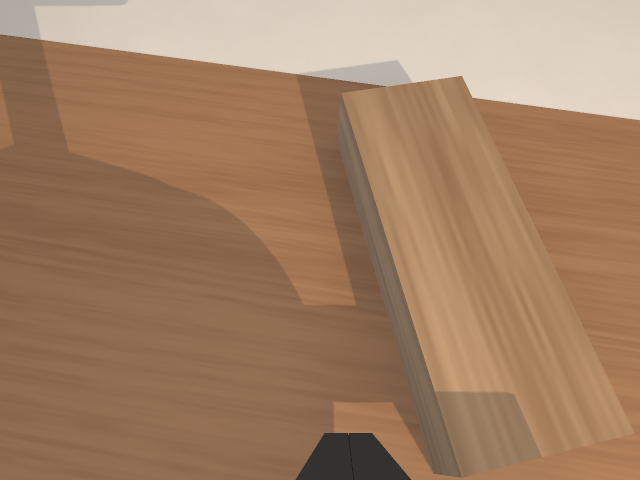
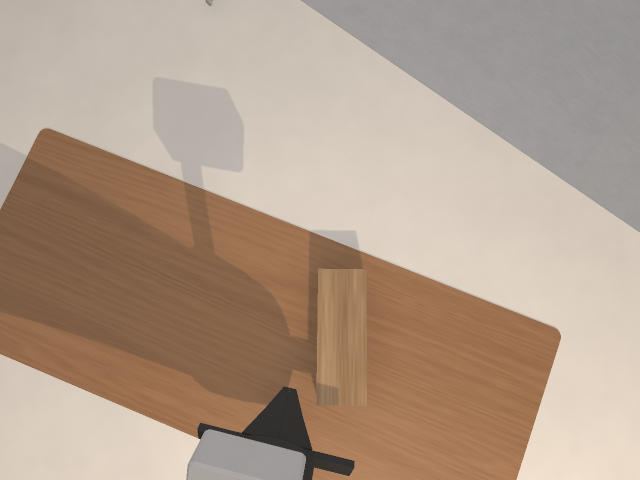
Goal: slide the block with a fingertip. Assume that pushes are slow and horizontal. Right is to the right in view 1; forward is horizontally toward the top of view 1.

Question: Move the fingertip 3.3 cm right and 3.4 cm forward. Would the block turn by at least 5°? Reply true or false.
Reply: true

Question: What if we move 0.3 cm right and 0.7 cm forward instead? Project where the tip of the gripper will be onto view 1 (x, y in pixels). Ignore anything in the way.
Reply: [358, 420]

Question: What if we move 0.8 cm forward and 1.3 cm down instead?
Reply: [342, 421]
